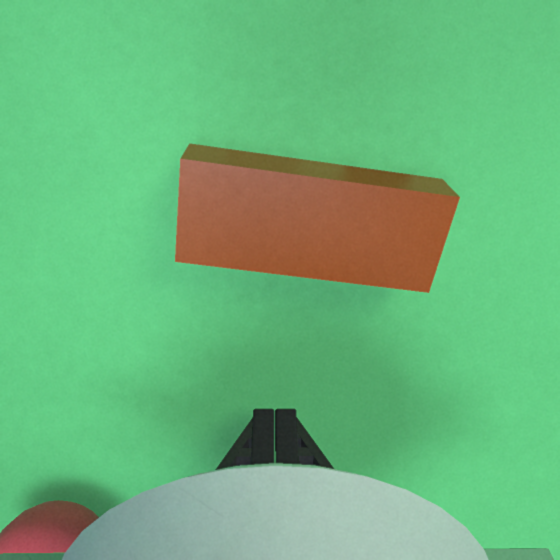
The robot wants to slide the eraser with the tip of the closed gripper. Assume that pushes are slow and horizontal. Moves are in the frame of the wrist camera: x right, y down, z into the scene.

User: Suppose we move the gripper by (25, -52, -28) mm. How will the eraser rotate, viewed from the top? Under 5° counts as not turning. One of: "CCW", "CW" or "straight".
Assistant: CCW
